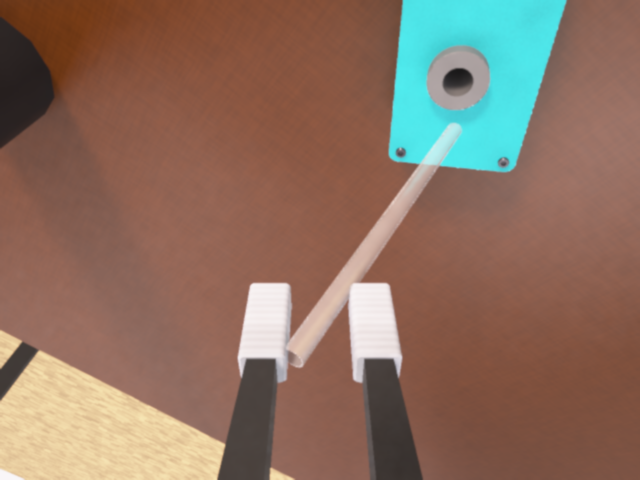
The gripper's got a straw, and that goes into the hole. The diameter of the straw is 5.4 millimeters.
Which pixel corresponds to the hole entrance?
(457, 82)
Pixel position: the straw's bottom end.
(454, 129)
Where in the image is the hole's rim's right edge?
(473, 81)
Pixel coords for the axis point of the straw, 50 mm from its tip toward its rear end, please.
(402, 203)
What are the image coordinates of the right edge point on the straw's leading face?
(461, 130)
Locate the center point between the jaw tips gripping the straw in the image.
(320, 296)
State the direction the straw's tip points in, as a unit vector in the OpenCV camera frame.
[0.49, -0.59, 0.64]
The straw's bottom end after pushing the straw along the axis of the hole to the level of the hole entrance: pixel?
(454, 100)
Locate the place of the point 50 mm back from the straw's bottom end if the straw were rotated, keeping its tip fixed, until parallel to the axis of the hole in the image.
(453, 215)
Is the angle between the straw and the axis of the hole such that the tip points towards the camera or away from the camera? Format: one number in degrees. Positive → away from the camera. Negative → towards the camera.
4
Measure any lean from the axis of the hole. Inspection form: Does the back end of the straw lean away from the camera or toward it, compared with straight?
The back end leans 4° toward the camera.
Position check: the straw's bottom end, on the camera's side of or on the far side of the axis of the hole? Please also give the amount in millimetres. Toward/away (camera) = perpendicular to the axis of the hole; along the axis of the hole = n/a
Far side, 7.3 mm
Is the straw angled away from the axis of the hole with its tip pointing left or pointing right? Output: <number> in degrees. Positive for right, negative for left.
17
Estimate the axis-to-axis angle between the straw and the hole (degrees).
18°
